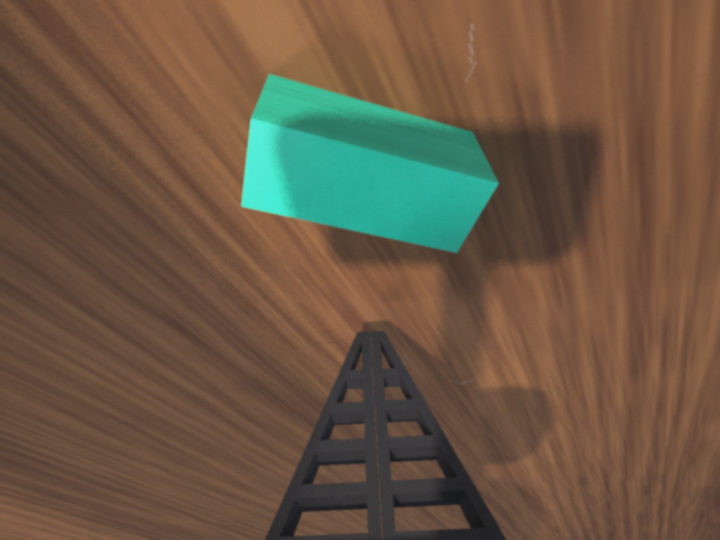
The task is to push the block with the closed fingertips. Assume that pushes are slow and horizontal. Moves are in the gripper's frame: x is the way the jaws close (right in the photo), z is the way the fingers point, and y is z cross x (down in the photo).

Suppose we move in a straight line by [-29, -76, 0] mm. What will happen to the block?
It slides, and turns clockwise by about 25° (seen from above).
